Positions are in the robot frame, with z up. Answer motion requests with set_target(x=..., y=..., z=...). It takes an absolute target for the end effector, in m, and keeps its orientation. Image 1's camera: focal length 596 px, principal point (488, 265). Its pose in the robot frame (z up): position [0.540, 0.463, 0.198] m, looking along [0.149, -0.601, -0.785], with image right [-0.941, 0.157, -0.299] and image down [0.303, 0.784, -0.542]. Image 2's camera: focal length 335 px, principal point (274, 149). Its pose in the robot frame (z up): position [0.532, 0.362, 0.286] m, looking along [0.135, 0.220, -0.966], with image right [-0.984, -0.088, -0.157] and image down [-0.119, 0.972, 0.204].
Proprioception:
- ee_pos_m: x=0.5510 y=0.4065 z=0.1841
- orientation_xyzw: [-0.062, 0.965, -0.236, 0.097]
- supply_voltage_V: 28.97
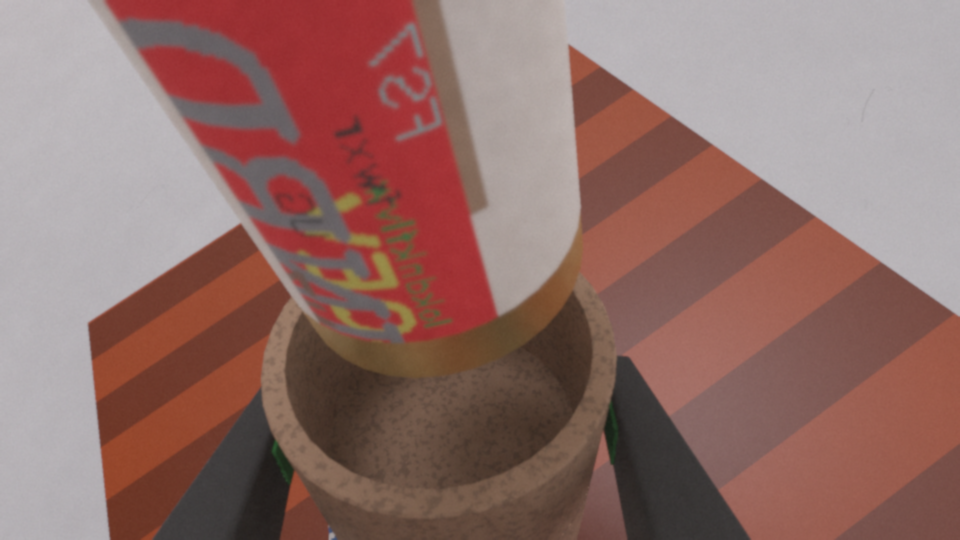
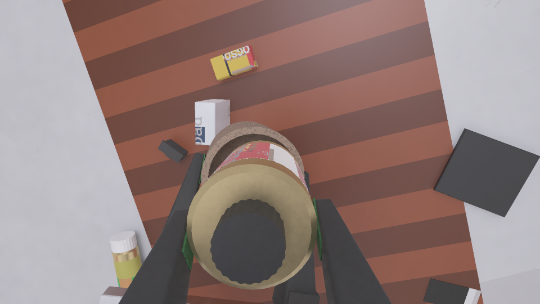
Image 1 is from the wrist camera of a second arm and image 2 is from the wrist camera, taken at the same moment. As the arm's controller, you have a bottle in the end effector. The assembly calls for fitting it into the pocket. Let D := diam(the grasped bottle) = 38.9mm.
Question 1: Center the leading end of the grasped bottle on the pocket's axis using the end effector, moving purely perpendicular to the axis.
set_target(x=0.5530, y=0.4091, z=0.1850)

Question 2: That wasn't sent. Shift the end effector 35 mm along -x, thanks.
set_target(x=0.5160, y=0.4065, z=0.1841)

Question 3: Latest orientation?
[-0.062, 0.965, -0.236, 0.097]
